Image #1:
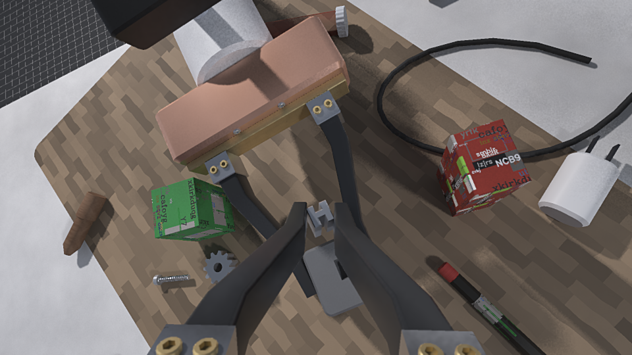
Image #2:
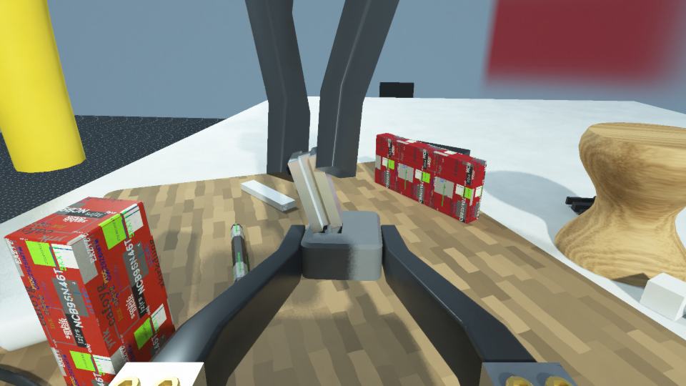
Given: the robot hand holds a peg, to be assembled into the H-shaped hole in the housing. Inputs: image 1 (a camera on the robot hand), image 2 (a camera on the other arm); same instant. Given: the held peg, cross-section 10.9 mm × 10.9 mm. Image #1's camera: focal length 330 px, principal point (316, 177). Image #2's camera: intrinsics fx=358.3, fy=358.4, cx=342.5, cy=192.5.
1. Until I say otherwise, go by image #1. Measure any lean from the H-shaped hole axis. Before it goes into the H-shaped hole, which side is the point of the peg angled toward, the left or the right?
It's angled toward the left.
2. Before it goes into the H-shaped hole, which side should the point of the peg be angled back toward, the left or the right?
It should be angled back toward the right.
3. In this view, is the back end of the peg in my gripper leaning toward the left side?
No
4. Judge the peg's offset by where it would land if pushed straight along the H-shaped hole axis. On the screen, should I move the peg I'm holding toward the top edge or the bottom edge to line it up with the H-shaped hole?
bottom
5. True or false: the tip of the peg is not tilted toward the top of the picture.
True
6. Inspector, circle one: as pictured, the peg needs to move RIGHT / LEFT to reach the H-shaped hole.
Right
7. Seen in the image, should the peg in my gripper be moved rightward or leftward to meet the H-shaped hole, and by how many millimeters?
Rightward, 14 mm
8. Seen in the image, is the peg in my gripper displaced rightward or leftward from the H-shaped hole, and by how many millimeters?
Leftward, 14 mm
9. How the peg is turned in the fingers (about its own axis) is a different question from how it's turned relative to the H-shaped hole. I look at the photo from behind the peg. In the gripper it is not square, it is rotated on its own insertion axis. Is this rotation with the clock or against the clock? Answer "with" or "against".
against
